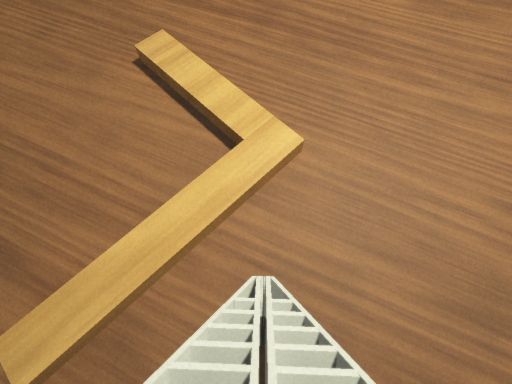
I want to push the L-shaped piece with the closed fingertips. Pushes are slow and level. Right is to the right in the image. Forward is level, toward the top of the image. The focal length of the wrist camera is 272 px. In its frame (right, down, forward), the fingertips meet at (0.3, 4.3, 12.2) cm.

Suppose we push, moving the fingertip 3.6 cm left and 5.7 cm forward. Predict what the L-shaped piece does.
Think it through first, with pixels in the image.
The push goes from (262, 288) to (195, 176).
In the image, it goes mostly up.
The center of mass is at (186, 163).
The push's line passes through the center of mass.
Pushing up, through the center of mass, slides it with almost no turn.
Answer: It slides along with almost no turn.

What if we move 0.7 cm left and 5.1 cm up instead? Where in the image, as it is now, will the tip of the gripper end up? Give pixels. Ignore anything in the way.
(238, 270)
